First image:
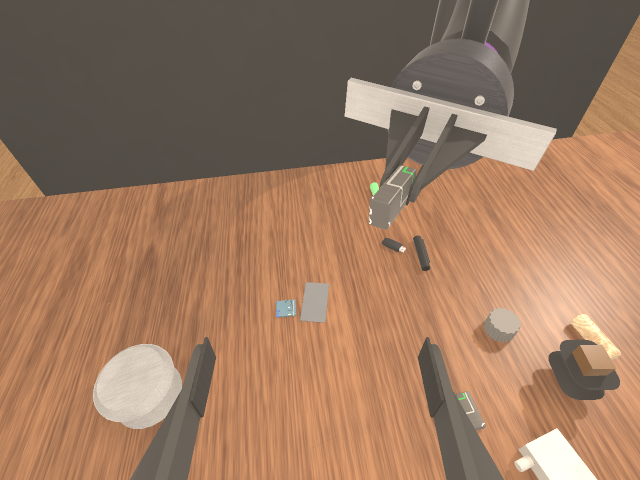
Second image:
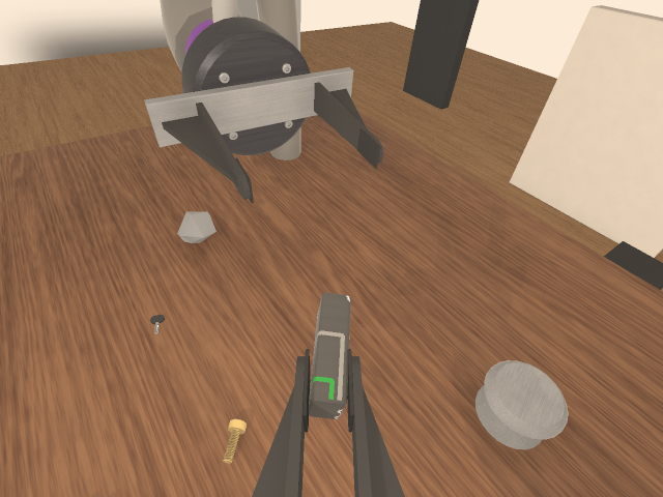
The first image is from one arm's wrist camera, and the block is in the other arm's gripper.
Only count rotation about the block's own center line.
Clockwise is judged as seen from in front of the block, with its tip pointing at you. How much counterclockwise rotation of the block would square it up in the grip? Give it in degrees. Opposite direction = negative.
-8
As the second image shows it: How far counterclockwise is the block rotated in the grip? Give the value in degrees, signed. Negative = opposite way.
-8
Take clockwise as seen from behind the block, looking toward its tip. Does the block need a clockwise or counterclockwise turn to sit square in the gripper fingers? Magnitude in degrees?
8° counterclockwise
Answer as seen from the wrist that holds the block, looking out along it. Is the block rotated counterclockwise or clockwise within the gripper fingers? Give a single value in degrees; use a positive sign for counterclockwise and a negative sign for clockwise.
-8
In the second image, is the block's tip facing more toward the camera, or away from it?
Away
